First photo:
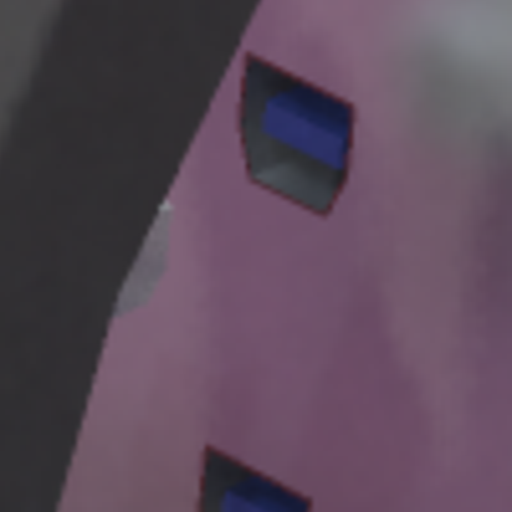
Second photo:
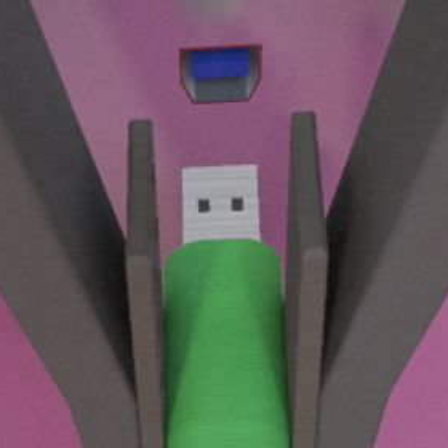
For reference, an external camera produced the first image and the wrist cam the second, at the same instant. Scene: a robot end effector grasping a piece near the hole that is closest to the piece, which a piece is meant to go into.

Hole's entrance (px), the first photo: [294, 138]
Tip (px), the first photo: [121, 232]
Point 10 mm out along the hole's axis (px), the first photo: [187, 185]
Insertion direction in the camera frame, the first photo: [0.64, -0.37, 0.67]
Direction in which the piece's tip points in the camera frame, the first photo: [0.64, -0.37, 0.67]
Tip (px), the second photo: [219, 187]
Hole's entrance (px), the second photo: [220, 74]
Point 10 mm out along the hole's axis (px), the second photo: [222, 140]
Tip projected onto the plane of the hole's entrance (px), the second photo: [216, 86]
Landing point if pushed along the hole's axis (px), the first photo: [285, 159]
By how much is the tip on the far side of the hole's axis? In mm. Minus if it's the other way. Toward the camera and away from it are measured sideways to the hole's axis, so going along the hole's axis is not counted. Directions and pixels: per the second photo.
1.7
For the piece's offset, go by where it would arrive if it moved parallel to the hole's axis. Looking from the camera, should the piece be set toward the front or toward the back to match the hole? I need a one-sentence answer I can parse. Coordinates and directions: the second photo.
It should be set toward the front.
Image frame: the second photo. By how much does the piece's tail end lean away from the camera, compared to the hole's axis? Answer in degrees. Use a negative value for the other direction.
0
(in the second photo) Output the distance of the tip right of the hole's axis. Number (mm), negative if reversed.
-0.5
